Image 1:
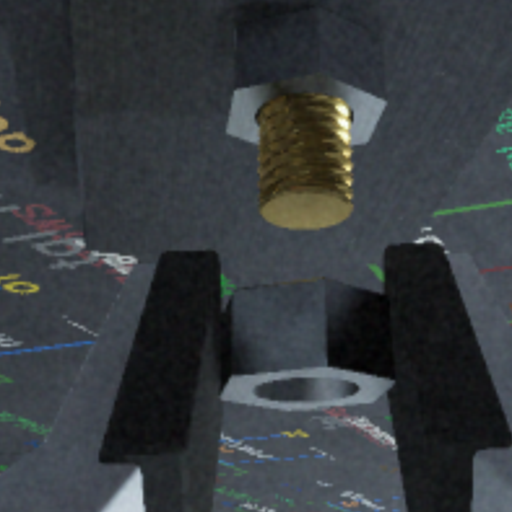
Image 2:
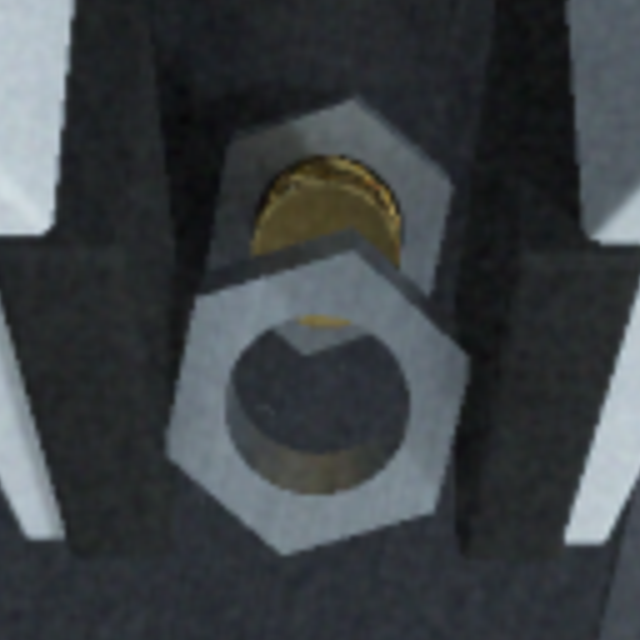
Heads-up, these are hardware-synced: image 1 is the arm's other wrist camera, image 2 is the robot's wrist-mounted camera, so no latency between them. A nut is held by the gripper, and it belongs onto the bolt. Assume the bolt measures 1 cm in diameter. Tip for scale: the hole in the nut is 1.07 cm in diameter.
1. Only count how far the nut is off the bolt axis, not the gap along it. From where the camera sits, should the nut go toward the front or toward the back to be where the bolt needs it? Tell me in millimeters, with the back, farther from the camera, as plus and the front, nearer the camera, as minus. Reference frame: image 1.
-5.8 mm
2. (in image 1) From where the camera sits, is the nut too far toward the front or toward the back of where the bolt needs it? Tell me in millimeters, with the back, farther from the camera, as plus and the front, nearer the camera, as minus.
+5.8 mm
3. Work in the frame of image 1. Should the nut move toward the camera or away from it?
toward
